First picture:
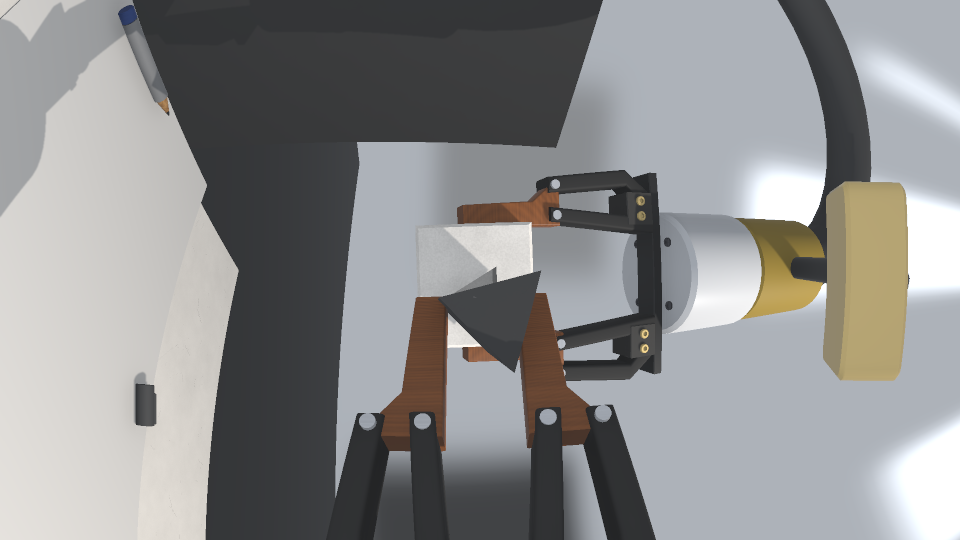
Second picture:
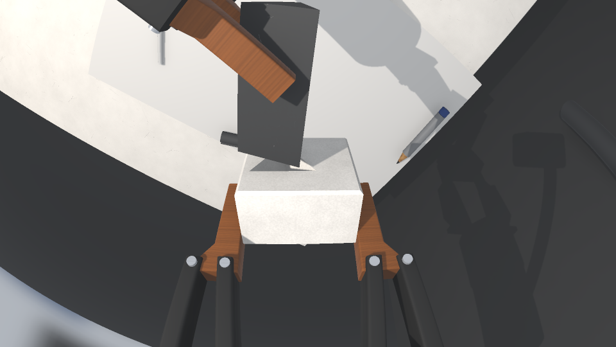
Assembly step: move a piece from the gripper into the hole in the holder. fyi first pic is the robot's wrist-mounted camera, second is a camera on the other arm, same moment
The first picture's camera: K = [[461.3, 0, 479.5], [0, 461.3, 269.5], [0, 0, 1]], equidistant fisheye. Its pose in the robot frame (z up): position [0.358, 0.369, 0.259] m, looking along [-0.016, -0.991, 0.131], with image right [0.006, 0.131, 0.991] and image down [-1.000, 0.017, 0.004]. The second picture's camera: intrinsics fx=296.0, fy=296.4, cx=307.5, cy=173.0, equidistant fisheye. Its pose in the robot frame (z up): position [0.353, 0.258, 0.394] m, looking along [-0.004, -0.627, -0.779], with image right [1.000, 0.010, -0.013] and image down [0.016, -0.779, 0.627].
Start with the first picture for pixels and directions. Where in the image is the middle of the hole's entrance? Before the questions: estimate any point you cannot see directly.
[477, 302]

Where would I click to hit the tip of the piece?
[477, 313]

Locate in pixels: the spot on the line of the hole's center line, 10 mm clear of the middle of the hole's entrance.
[478, 304]

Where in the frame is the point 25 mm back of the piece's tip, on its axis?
[483, 313]

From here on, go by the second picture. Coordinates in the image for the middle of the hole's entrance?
[283, 160]

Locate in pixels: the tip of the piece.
[274, 149]

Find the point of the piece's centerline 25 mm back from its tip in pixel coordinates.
[278, 99]

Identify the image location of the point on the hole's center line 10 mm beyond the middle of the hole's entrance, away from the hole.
[282, 141]

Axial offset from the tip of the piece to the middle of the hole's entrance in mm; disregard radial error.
5.8 mm

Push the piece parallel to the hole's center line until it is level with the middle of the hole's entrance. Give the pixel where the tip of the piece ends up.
[275, 160]

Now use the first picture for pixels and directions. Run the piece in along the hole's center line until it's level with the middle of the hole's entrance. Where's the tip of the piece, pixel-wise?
[476, 311]

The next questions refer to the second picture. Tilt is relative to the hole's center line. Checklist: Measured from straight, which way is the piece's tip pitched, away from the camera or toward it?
The tip is pitched 4° away from the camera.

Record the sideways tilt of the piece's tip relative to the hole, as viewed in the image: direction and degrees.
Left, 6°

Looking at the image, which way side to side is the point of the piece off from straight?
Left

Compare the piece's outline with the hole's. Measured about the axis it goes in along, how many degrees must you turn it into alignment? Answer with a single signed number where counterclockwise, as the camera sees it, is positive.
+17 degrees

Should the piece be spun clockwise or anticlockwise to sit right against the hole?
anticlockwise

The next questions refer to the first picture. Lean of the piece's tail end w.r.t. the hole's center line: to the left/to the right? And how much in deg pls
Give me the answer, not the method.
3° right

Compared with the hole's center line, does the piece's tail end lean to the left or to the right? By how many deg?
3° right
